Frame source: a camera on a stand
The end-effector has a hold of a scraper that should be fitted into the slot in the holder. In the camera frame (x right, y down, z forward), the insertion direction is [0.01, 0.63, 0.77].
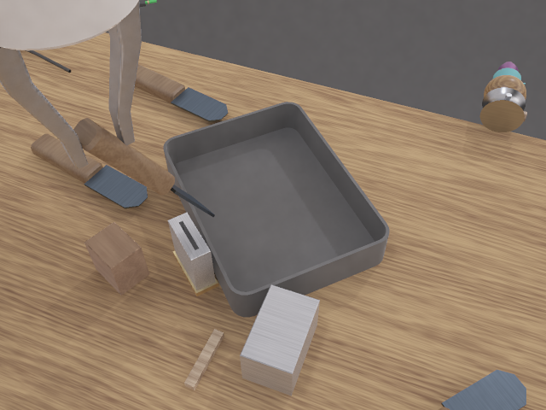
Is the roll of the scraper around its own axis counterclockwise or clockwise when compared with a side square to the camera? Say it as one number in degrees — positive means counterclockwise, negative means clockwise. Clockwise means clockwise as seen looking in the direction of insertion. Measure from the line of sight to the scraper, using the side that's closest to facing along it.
-6
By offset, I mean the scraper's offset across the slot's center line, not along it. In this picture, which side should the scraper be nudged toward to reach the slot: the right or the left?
It should be nudged toward the left.
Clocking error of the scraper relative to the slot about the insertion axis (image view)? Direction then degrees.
CCW 15 deg
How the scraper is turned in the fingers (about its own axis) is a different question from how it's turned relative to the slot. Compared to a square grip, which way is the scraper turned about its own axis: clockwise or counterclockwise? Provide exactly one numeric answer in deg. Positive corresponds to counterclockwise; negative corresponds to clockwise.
6
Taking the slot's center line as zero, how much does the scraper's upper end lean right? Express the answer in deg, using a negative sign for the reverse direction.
-28
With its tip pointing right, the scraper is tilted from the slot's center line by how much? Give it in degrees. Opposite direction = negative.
28
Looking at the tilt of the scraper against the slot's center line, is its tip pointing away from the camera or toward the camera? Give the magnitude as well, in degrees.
away, 11 degrees
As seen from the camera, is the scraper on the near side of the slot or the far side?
far
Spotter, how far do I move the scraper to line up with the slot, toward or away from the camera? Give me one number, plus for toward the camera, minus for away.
+9 mm
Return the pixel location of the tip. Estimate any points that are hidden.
(208, 210)
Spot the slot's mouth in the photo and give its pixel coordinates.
(188, 235)
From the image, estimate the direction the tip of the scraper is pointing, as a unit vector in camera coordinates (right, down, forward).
[0.44, 0.34, 0.83]
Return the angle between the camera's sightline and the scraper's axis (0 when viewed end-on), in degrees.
38 degrees
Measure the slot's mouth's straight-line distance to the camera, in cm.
41.7 cm
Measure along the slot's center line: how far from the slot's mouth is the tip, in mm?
13 mm
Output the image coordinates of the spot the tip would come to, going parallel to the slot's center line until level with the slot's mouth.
(210, 221)
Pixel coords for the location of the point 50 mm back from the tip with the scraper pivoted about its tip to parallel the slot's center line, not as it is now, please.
(201, 160)
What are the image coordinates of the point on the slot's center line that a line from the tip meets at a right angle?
(186, 224)
